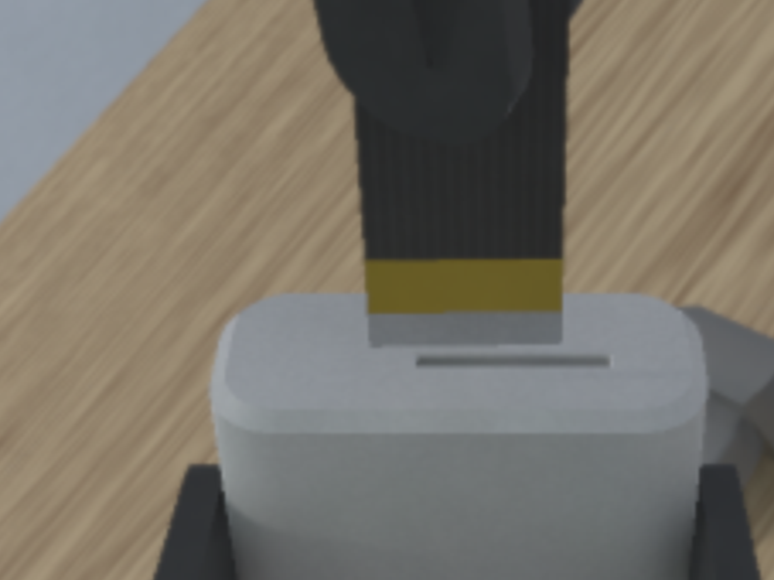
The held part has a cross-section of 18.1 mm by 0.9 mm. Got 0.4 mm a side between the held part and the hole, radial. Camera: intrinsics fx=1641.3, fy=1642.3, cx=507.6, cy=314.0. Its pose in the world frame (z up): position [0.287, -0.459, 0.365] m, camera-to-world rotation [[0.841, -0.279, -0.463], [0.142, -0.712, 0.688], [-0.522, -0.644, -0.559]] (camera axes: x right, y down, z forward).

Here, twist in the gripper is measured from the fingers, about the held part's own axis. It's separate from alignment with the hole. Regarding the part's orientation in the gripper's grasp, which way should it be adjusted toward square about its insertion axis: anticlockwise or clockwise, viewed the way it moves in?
Clockwise
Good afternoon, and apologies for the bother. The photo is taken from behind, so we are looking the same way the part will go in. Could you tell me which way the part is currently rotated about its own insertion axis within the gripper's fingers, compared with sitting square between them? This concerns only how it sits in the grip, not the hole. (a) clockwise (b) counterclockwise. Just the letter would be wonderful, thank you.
b
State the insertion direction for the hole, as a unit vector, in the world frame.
[-0.51, -0.13, -0.85]
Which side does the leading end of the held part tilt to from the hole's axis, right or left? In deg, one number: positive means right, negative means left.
0
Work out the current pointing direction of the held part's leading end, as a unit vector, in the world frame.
[-0.51, -0.13, -0.85]
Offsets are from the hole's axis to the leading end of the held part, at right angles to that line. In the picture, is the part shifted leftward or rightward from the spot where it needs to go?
It's shifted leftward.
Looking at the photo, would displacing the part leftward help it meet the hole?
No
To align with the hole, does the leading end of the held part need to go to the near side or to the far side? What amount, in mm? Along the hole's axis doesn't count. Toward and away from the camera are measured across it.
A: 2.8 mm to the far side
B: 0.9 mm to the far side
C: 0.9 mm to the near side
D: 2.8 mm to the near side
A
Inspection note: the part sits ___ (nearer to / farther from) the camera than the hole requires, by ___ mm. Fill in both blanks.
Nearer to, 2.8 mm
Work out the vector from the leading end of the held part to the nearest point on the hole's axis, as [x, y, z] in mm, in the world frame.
[3.3, 3.4, -2.5]
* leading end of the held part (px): (465, 343)
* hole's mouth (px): (513, 360)
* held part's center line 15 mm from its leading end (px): (462, 212)
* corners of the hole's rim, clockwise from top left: (416, 354), (609, 354), (610, 365), (416, 365)
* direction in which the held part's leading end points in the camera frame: [0.00, 0.78, 0.62]
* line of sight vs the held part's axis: 50°
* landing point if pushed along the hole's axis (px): (466, 378)
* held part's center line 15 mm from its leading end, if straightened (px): (462, 212)
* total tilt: 0°
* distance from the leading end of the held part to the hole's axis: 5.3 mm
